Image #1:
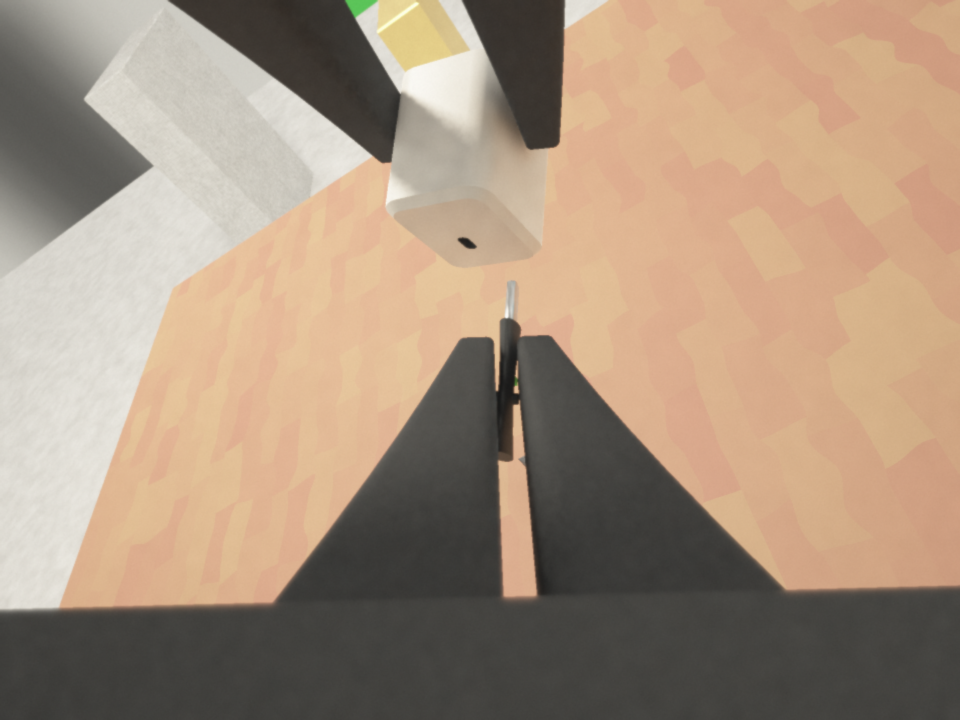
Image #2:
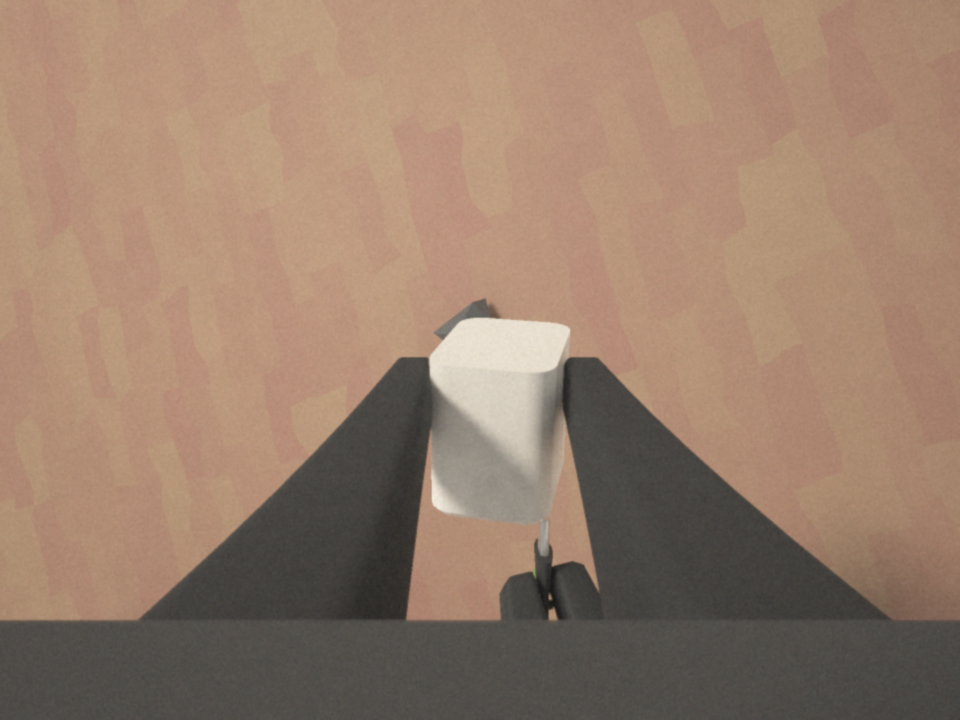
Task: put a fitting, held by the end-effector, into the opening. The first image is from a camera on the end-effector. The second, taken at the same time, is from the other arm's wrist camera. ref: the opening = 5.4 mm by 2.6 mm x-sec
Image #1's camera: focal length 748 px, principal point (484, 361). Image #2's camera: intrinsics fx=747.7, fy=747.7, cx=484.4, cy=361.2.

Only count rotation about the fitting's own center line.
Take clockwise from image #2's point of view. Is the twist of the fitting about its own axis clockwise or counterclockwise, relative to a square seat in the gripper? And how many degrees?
Clockwise, 10.3 degrees
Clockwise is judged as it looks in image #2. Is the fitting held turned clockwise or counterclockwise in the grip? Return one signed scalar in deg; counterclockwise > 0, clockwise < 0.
-10.3
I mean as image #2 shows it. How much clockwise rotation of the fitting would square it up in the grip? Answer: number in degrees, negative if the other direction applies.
-10.3
